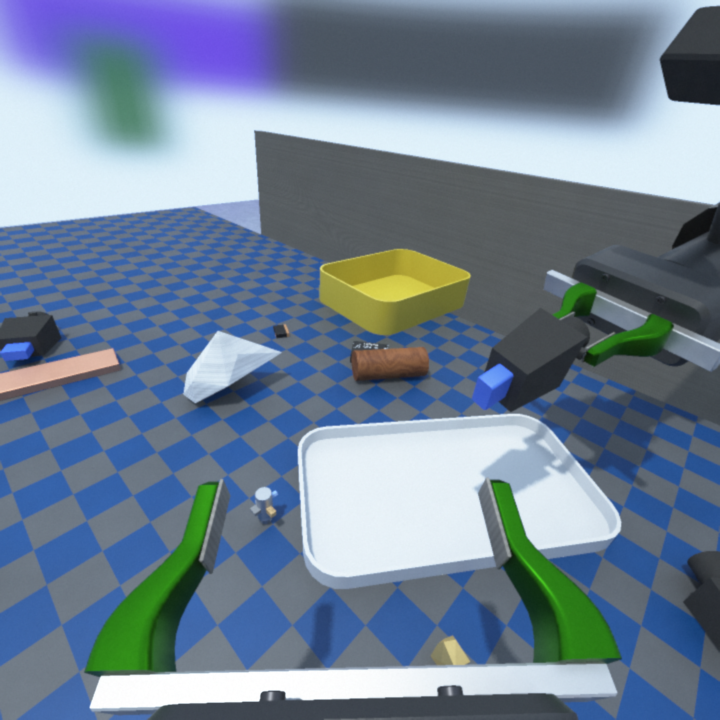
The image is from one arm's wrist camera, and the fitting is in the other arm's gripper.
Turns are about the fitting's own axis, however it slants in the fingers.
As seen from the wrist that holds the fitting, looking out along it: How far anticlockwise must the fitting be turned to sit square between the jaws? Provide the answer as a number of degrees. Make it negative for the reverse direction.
-8.6
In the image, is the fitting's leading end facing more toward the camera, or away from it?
Toward
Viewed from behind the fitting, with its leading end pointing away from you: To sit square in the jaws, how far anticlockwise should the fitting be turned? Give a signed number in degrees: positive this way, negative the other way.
-8.6
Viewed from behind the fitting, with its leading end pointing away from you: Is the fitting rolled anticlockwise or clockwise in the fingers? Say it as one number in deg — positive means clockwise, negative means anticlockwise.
-8.6
